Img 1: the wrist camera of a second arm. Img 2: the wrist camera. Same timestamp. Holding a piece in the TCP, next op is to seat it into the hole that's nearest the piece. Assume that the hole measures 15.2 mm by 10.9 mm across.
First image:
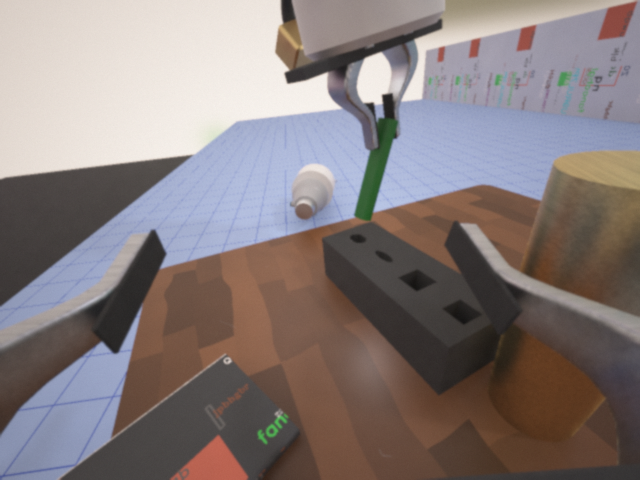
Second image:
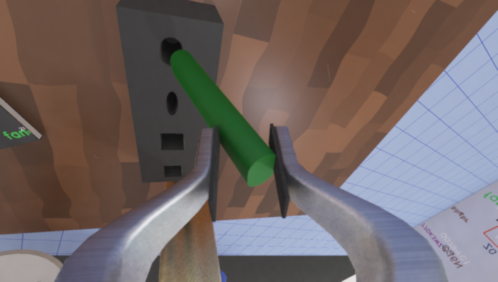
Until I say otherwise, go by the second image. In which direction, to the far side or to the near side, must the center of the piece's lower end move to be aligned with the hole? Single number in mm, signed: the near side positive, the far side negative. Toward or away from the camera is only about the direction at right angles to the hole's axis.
-1.2
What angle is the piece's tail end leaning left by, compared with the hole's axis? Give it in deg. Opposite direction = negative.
-18
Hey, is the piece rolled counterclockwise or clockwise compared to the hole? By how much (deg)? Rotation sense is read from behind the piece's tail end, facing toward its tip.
12° counterclockwise
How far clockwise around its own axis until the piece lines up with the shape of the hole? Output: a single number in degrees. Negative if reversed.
12
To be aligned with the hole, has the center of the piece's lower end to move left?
yes
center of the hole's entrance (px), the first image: [358, 238]
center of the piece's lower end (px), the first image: [362, 217]
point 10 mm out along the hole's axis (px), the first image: [357, 227]
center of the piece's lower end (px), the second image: [182, 64]
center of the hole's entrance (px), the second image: [171, 52]
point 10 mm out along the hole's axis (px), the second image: [171, 60]
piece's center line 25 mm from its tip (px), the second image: [202, 91]
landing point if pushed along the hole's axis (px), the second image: [181, 51]
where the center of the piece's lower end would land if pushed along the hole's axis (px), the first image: [362, 235]
